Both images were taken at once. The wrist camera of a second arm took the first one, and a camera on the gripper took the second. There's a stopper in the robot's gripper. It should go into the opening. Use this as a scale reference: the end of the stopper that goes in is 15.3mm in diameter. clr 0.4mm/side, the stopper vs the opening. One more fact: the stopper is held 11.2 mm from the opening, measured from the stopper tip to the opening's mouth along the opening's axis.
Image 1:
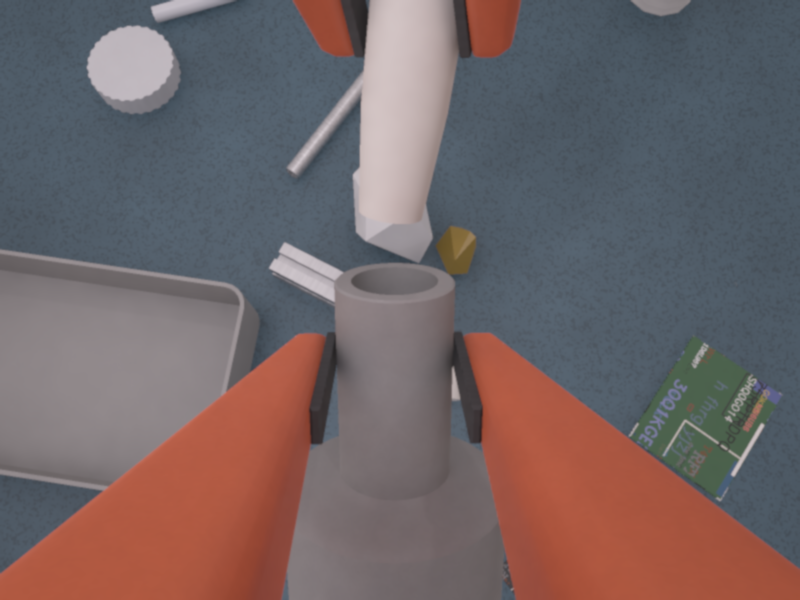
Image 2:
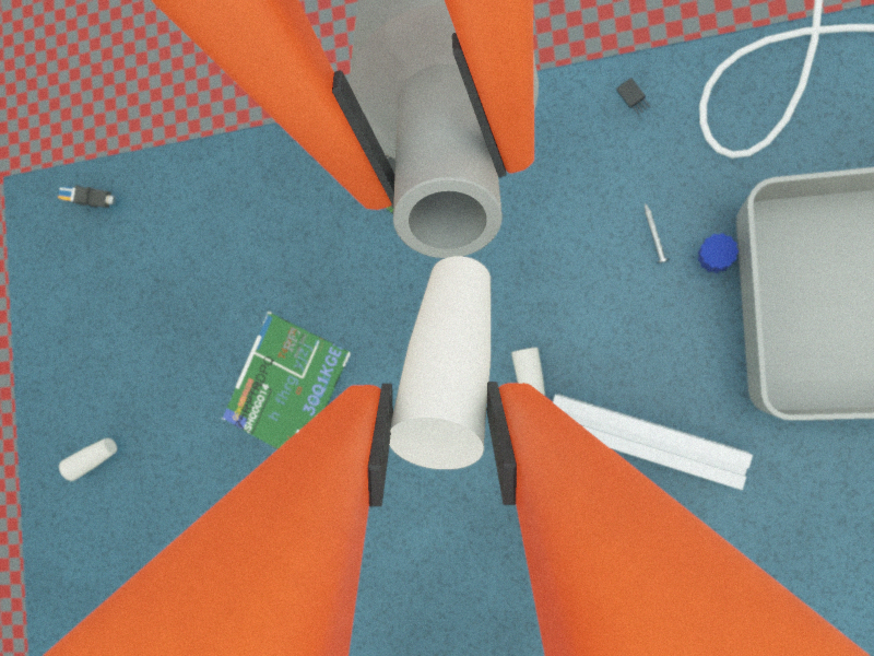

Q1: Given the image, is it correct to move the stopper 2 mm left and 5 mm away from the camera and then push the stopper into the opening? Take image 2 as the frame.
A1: Not yet. That move goes the wrong way. Tilt the stopper's back end 8 degrees right, pivoting on its leading end. Move the stopper 2 mm left and 5 mm toward the camera. Then push it straight in.
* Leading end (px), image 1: [390, 213]
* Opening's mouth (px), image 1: [394, 280]
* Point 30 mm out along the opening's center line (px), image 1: [394, 113]
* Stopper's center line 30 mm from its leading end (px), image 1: [412, 44]
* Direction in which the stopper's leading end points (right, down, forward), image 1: [-0.13, 0.91, 0.39]
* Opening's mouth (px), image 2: [447, 221]
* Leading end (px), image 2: [460, 277]
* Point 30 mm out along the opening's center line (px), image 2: [451, 334]
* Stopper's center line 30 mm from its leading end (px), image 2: [442, 399]
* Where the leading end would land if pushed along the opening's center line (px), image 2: [459, 238]
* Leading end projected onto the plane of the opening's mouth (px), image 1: [390, 271]
